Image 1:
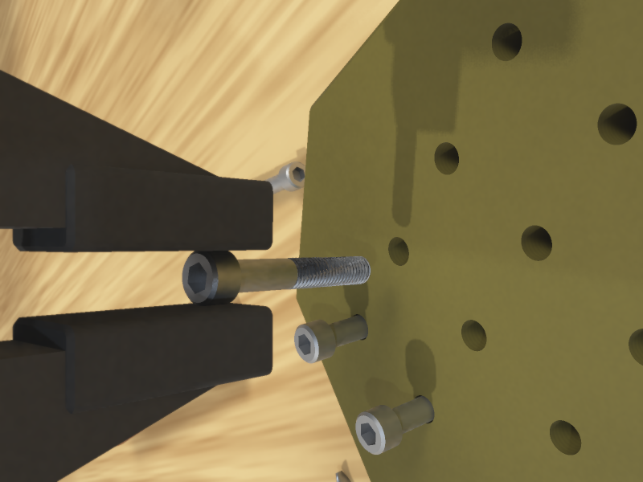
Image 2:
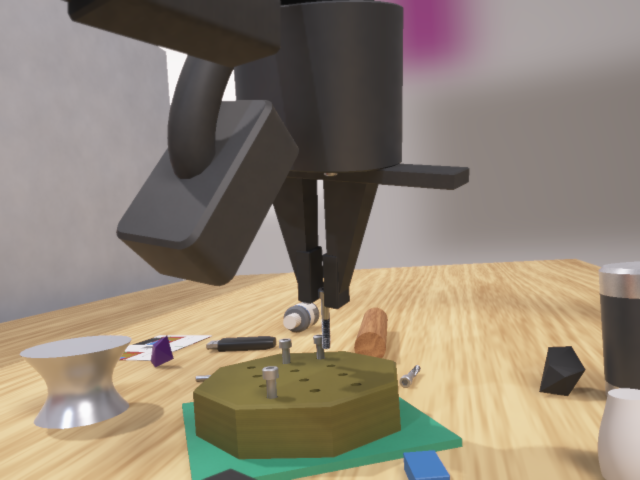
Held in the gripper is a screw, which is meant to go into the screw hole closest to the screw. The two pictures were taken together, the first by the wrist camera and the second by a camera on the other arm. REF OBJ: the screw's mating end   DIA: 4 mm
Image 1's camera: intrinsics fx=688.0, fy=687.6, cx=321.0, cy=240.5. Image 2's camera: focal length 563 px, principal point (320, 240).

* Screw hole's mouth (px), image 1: (398, 251)
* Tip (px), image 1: (360, 270)
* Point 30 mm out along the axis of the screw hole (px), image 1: (223, 293)
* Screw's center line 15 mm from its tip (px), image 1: (285, 273)
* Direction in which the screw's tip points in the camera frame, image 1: [0.66, 0.00, 0.75]
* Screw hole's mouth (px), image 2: (331, 365)
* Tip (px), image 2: (326, 347)
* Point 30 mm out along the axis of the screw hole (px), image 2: (326, 301)
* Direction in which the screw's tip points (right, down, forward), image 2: [0.03, 0.96, 0.27]
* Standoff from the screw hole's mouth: 9 mm
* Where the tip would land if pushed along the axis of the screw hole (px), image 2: (327, 366)
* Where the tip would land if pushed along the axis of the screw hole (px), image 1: (404, 259)

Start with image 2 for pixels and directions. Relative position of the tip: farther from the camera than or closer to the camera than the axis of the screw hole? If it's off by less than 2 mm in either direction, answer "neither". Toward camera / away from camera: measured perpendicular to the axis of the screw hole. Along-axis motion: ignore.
neither

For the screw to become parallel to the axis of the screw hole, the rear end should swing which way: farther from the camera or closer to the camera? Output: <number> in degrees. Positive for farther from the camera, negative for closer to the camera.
+14.5

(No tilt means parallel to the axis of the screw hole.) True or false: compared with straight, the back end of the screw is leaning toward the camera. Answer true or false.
true

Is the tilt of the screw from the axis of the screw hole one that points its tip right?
No

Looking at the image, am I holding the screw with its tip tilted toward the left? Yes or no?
Yes

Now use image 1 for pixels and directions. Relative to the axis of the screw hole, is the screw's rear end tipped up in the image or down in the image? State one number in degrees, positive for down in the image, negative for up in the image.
-7.1

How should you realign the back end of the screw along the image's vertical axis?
Tilt it down

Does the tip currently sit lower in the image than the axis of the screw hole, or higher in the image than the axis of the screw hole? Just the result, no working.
Lower
